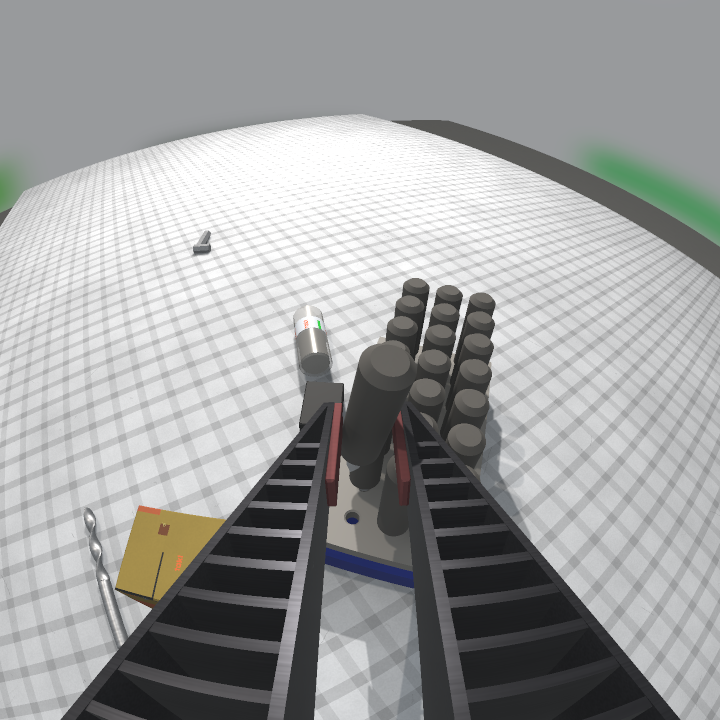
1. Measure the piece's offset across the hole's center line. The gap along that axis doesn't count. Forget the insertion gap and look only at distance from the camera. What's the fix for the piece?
Move it toward the camera.
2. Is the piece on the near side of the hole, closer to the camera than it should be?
No
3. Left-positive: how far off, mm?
1.4 mm
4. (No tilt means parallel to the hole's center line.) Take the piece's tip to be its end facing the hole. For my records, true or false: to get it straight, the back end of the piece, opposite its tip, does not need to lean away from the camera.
False
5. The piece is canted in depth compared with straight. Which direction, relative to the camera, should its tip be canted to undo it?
Toward the camera
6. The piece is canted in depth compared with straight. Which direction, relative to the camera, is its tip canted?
Away from the camera
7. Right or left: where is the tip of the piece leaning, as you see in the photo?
left
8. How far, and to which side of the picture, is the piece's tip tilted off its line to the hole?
7° to the left
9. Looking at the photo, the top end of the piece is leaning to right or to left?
right
